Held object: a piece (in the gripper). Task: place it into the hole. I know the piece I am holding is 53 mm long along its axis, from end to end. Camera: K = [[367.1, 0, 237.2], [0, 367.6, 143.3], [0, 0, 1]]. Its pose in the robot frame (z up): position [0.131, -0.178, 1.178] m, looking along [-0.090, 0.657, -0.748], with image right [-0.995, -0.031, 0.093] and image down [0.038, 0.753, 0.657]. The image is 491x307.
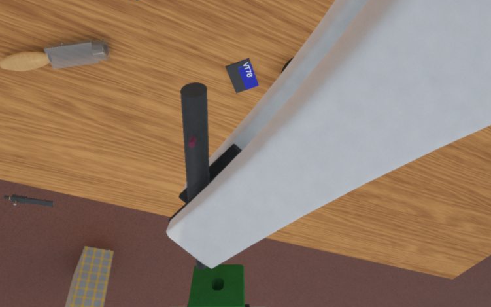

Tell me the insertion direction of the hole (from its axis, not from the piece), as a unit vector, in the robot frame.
[0.00, 0.95, 0.31]
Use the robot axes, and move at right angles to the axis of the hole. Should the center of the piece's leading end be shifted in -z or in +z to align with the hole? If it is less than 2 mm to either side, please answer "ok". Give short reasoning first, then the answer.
Move right ≈ 4.3 mm, along [-1.00, 0.00, 0.00]
Move away from the camera ≈ -0.5 mm, along [0.00, 0.31, -0.95]
z: 4.3 × 0.0 + -0.5 × -0.95 = 0.5 mm
So: ok
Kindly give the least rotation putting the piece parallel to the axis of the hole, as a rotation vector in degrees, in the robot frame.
[8, 0, 0]
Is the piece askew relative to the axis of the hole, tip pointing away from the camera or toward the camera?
Away
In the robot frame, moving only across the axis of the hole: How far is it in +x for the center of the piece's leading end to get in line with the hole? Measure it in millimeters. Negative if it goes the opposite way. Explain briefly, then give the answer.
Move right ≈ 4.3 mm, along [-1.00, 0.00, 0.00]
Move away from the camera ≈ -0.5 mm, along [0.00, 0.31, -0.95]
x: 4.3 × -1.0 + -0.5 × 0.0 = -4.3 mm
So: -4.3
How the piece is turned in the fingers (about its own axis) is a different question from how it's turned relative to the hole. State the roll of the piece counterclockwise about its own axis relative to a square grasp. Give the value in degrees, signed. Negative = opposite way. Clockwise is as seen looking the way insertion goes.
2
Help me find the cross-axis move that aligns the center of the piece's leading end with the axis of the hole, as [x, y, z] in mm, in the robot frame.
[-4.3, -0.1, 0.4]
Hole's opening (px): x=217, y=283
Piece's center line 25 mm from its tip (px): x=198, y=194
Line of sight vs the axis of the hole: 46°
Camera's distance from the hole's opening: 11.5 cm
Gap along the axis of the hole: 7.2 mm
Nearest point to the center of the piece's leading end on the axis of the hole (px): x=217, y=264
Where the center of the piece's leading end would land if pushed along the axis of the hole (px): x=202, y=283
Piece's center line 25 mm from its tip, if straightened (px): x=198, y=186
